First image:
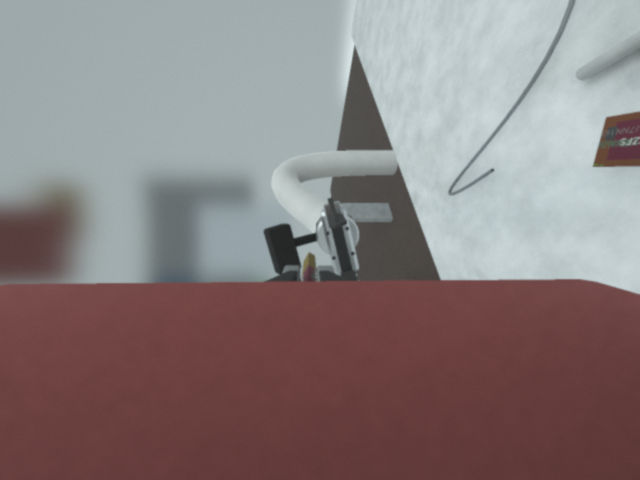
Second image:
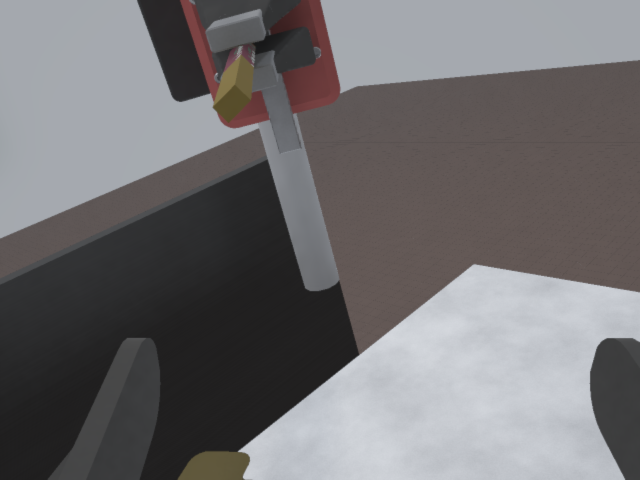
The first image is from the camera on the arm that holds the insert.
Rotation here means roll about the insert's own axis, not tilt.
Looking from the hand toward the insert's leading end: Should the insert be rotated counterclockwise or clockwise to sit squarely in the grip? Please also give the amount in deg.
29° counterclockwise
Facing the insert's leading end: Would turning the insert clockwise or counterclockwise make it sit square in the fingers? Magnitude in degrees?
29° clockwise
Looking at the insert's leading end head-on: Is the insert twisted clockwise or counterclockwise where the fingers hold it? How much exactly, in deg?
29° counterclockwise
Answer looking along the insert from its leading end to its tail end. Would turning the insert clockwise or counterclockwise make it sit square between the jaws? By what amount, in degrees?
29° clockwise
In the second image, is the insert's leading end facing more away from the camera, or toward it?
Toward
